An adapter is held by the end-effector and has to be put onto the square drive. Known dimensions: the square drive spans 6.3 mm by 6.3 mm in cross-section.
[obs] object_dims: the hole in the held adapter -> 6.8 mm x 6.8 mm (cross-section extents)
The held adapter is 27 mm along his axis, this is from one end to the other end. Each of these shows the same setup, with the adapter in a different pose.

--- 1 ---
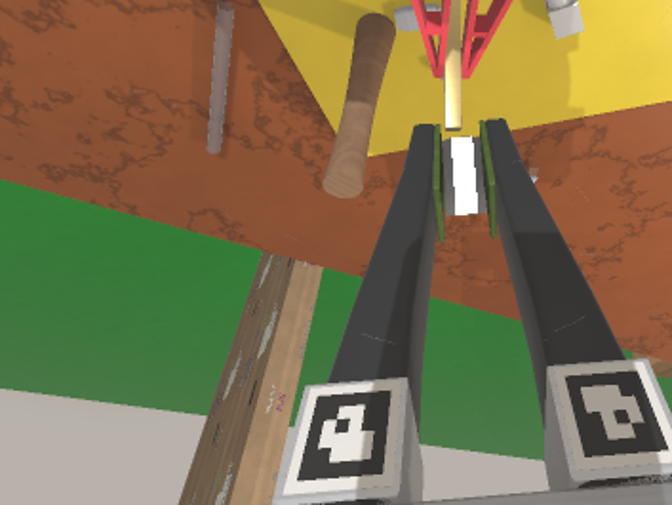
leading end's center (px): [460, 139]
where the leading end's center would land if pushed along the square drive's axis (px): [460, 129]

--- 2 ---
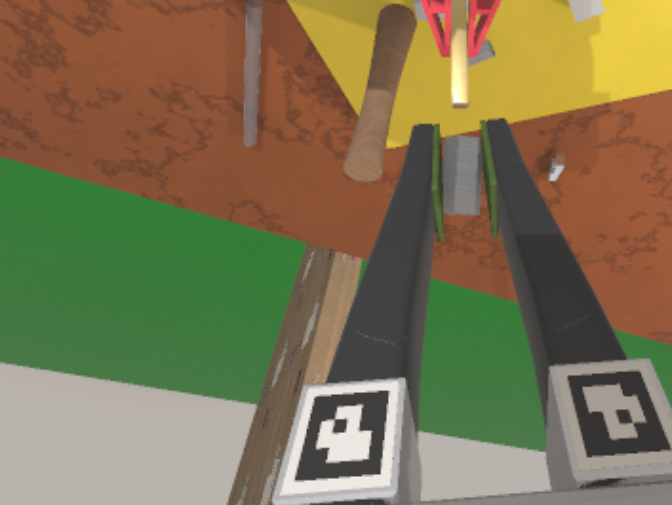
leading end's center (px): [464, 139]
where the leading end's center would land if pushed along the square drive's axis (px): [464, 106]

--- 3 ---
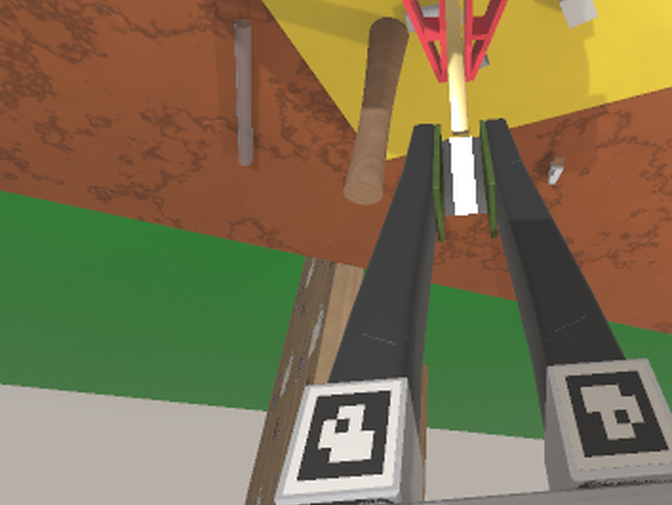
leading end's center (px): [460, 139]
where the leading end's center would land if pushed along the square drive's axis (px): [460, 133]

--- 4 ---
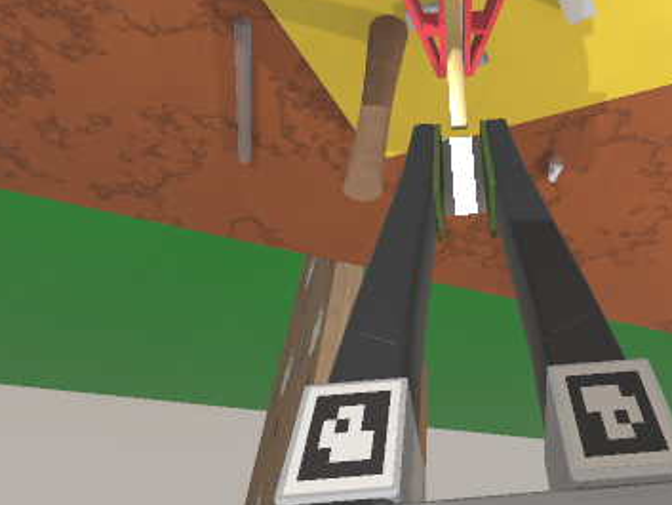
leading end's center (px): [460, 139]
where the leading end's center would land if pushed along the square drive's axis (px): [460, 128]

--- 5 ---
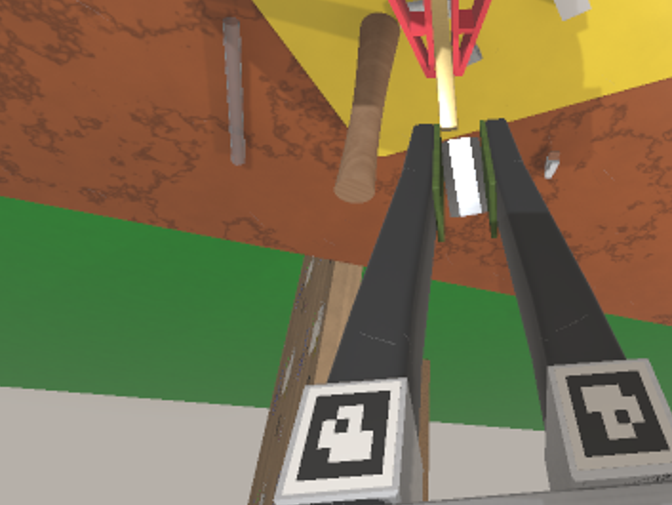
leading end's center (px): [458, 140]
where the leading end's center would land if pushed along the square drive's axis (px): [457, 130]
